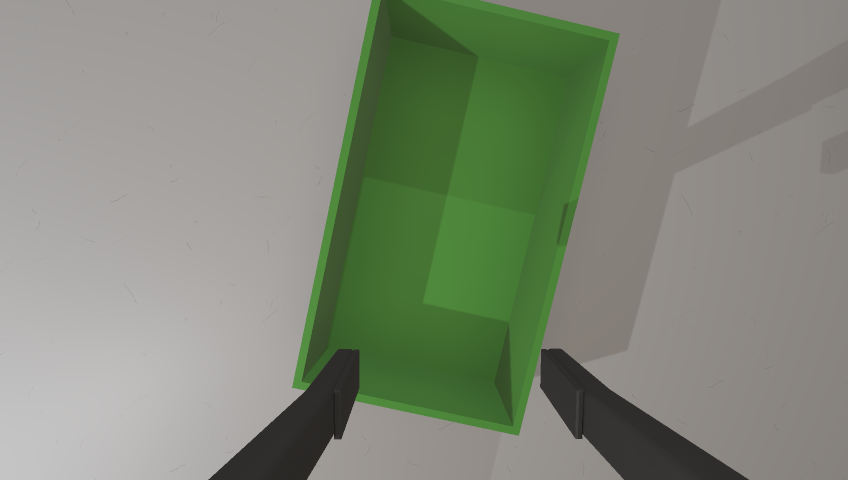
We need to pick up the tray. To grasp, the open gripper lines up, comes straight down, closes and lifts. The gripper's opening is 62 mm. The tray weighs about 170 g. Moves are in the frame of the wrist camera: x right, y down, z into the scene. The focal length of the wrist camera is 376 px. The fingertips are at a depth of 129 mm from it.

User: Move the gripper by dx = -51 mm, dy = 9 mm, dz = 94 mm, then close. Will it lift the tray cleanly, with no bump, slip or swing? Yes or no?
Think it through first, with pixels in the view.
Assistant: Open fingertips: [300, 329] and [404, 329]
Their height above the table: 14 mm
Way in: clear.
The fingers overlap it by 38 mm from their tips.
Width at the pads: 5 mm
Once gripped, the pads press on it head-on.
Weight: about 170 g
Center of mass: [446, 215], 100 mm horizontally from the middle of where it's gripped
The pads can hold that.
Answer: Yes

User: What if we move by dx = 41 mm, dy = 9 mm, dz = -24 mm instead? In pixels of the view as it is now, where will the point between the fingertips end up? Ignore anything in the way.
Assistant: [601, 430]

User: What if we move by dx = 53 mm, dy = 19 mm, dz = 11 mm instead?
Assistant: [590, 408]
